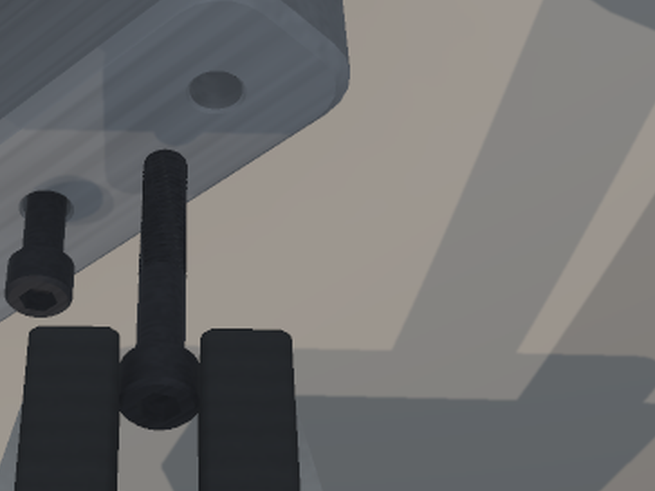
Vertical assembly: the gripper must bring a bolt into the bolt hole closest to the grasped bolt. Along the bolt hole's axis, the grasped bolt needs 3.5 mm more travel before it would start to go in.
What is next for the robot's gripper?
Tilt the bolt's rear end 6° away from the camera, pivoting on its leading end. Shift the bolt 4.5 mm right and 5.5 mm toward the camera. Then push it straight in.
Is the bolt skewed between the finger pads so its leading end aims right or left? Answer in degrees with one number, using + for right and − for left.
0
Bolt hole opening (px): [216, 92]
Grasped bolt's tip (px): [165, 164]
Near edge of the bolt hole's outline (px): [216, 73]
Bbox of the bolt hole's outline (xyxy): [189, 73, 242, 111]
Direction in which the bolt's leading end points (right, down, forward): [0.02, -0.66, 0.76]
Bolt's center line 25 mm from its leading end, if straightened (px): [161, 403]
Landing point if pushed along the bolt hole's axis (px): [166, 136]
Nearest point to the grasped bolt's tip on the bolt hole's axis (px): [216, 121]
